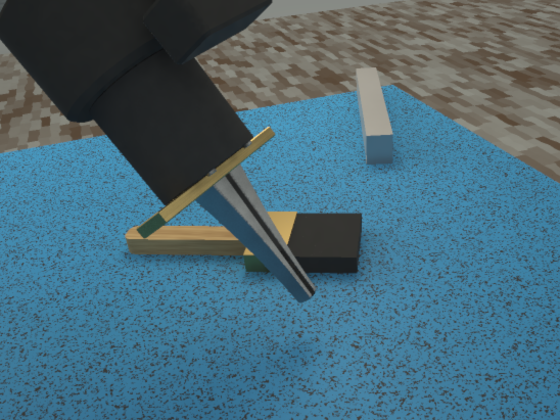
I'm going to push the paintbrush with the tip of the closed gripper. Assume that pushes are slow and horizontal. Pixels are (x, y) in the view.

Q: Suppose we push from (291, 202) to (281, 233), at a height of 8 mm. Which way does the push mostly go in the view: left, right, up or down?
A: down

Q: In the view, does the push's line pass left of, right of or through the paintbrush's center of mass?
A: Right of it

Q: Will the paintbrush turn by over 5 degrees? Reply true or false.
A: true
